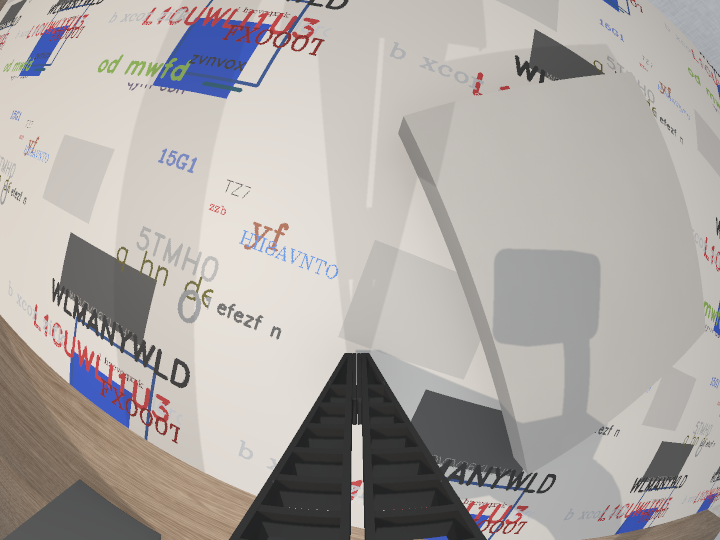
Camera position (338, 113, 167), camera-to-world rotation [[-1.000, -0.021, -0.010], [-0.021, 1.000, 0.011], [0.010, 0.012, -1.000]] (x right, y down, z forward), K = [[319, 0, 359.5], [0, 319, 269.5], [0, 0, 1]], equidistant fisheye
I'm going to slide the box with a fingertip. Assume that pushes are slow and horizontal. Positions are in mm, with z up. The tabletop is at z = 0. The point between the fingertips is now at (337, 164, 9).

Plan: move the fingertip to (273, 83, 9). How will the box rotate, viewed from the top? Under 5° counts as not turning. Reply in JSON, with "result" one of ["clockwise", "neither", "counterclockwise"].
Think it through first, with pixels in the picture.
The push goes from (356, 365) to (480, 211).
In the picture, it goes mostly up.
The center of mass is at (606, 249).
The push's line passes left of the center of mass.
Pushing up, left of the center of mass, turns it clockwise.
Answer: {"result": "clockwise"}
